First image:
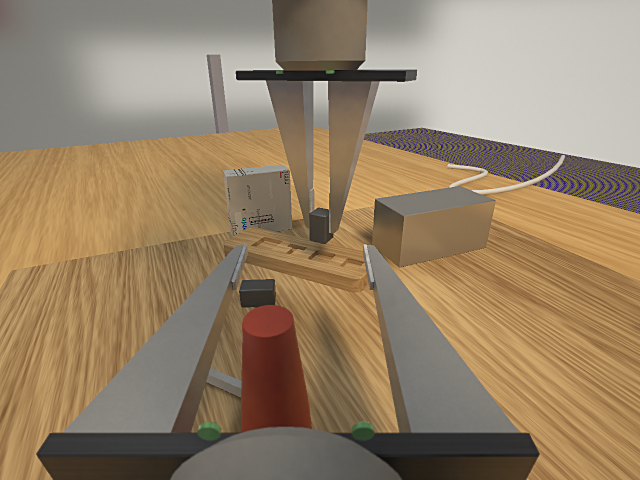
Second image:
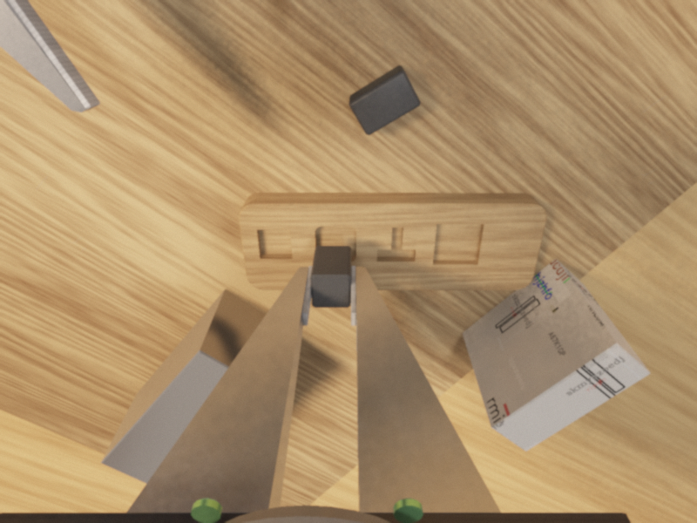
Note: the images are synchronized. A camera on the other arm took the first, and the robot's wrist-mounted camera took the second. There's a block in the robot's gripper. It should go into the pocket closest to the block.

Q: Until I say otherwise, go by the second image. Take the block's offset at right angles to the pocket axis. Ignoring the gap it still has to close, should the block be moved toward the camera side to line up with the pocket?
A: No
